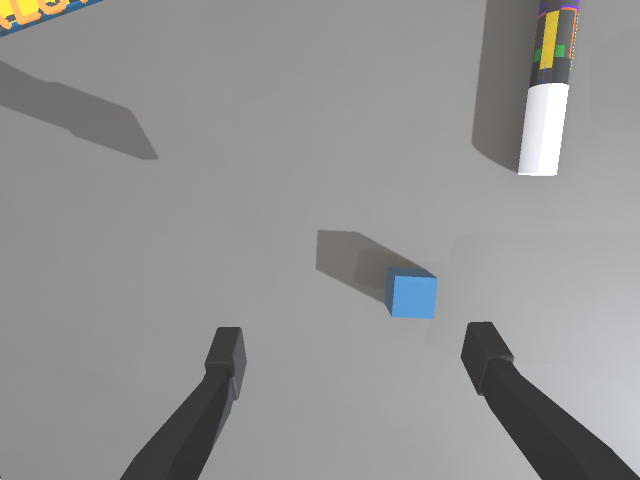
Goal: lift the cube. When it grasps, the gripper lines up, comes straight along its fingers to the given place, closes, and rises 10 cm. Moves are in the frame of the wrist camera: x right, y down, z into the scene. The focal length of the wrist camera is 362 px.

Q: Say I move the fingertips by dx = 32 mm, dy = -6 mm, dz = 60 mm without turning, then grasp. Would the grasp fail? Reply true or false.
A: false

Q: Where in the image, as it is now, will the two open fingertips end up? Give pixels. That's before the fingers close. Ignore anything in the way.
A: (333, 297) and (479, 294)

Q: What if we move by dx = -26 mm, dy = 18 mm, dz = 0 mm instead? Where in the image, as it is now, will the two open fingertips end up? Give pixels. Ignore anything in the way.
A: (166, 399) and (385, 395)

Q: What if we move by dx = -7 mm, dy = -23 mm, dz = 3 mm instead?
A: (227, 273) and (439, 269)

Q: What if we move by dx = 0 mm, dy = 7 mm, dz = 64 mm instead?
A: (270, 321) and (413, 318)
